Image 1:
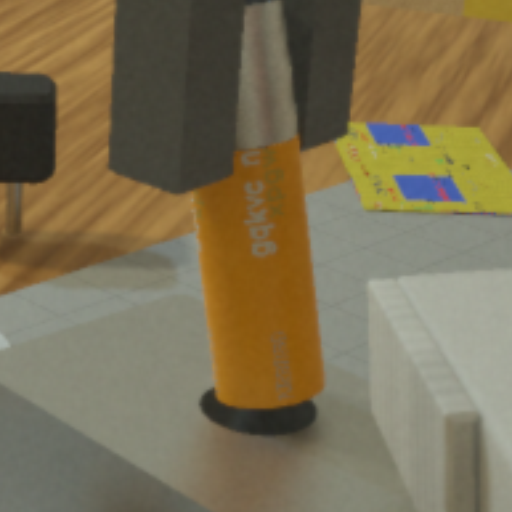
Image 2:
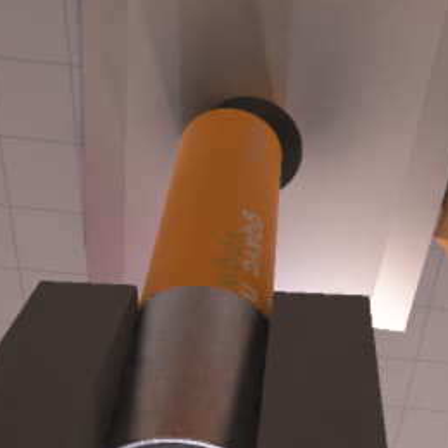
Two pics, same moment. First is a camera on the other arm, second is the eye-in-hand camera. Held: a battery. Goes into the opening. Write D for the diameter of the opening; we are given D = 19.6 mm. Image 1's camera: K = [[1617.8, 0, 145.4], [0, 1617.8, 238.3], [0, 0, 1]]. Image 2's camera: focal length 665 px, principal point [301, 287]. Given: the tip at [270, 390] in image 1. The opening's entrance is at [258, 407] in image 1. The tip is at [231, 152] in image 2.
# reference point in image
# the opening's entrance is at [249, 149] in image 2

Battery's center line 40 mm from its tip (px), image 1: [243, 156]
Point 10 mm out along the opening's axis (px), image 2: [244, 170]
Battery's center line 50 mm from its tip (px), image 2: [197, 375]
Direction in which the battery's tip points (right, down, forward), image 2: [0.01, -0.71, 0.70]
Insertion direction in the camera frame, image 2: [0.02, -0.54, 0.84]
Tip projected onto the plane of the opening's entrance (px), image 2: [232, 148]
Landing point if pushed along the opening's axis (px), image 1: [270, 401]
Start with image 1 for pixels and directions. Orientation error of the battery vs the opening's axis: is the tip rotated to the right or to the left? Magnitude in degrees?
Right, 11°
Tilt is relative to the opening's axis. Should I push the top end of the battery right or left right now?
Right
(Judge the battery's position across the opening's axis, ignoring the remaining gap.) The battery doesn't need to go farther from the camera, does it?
No, it doesn't.
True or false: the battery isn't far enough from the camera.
False
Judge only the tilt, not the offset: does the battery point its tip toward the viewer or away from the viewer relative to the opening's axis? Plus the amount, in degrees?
Toward, 7°
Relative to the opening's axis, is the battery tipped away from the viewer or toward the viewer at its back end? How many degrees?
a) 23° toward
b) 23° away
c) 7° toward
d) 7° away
d
